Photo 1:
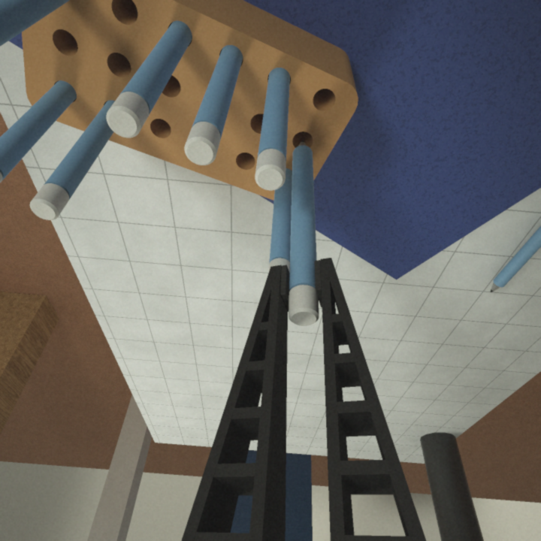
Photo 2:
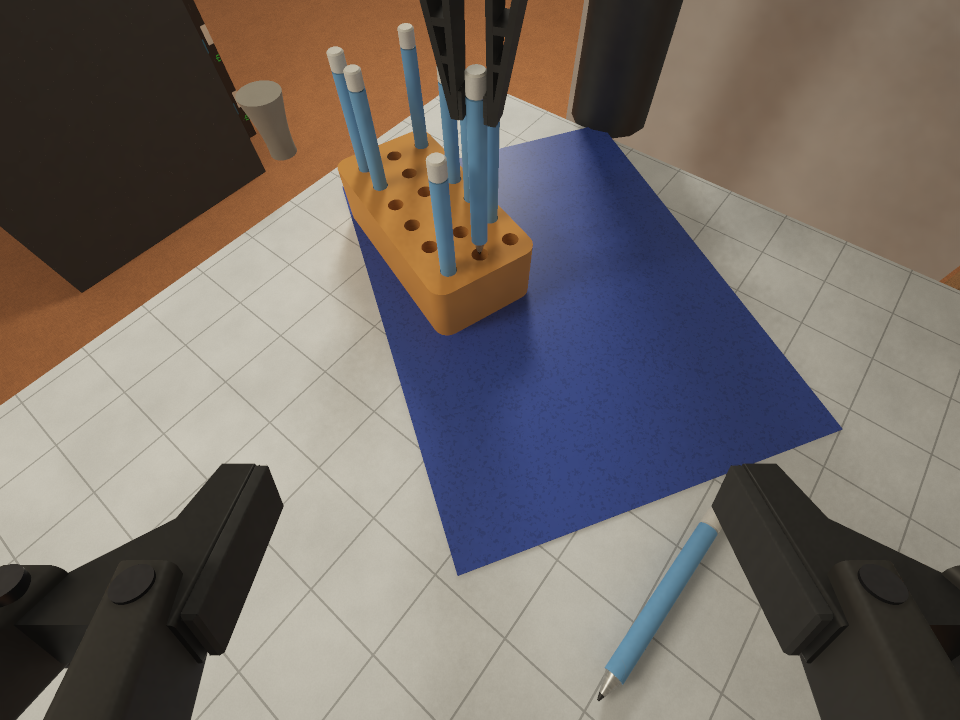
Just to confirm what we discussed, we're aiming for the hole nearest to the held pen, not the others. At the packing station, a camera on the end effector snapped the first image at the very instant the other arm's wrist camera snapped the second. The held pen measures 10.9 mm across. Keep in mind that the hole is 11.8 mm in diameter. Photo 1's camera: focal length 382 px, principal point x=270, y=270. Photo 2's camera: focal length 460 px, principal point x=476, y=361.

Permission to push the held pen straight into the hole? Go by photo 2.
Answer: Yes. It's lined up and straight, so push it straight in.
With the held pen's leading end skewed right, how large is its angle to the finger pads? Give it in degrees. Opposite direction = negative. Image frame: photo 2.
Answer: 0.0
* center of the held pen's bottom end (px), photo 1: x=302, y=141
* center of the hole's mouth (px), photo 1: x=302, y=141
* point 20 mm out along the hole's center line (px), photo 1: x=302, y=160
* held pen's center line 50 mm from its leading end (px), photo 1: x=302, y=194
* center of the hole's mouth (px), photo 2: x=479, y=254
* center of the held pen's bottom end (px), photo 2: x=479, y=254
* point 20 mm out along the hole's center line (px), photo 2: x=479, y=233
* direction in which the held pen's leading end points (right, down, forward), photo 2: [0.02, 0.50, 0.87]
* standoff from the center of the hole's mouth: 0.2 mm
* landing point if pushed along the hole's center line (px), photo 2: x=479, y=254
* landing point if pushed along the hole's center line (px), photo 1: x=302, y=141
